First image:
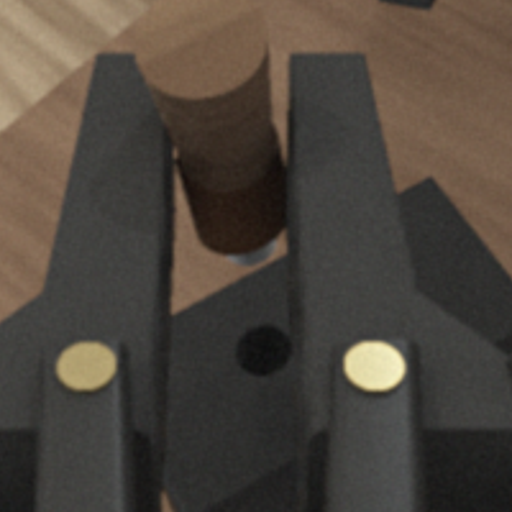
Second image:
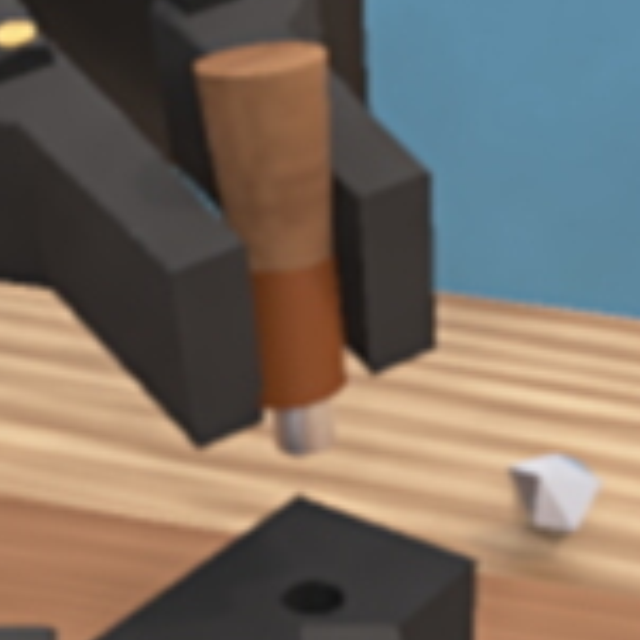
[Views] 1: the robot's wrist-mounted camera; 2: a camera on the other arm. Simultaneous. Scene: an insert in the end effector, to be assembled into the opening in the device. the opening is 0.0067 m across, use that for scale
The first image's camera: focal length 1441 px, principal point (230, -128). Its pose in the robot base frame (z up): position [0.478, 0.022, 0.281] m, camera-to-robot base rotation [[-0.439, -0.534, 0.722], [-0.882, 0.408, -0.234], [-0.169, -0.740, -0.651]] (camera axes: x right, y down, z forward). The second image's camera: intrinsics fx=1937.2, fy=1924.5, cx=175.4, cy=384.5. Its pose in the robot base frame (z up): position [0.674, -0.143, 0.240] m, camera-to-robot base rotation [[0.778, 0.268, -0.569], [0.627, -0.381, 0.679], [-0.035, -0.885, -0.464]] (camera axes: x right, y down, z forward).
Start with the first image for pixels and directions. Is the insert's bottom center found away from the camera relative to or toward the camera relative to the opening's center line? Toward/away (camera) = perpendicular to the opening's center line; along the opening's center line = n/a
away
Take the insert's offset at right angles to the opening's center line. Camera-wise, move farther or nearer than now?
Nearer
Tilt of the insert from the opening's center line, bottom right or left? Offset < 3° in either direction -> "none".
none
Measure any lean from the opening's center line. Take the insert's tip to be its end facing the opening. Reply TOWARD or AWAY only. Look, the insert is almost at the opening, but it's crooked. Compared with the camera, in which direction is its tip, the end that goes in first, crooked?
AWAY
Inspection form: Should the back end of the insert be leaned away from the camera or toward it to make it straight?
The back end should be leaned 8° away from the camera.
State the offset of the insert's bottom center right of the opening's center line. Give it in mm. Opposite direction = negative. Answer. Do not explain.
2.0
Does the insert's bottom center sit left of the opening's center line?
no
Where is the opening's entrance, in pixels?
(263, 349)
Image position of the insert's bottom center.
(249, 241)
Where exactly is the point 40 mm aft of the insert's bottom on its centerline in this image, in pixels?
(201, 44)
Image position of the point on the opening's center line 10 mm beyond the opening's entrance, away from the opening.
(250, 305)
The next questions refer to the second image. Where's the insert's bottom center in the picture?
(305, 443)
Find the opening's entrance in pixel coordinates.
(312, 596)
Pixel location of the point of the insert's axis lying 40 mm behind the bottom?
(260, 64)
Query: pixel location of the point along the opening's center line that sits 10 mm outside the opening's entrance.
(312, 518)
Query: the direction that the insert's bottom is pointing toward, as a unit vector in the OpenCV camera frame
[0.13, 0.92, 0.37]
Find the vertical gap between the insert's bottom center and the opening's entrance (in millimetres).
20.5 mm
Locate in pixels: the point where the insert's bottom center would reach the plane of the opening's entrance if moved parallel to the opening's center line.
(306, 608)
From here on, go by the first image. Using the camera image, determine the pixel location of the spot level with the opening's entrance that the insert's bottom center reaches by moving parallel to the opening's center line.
(276, 336)
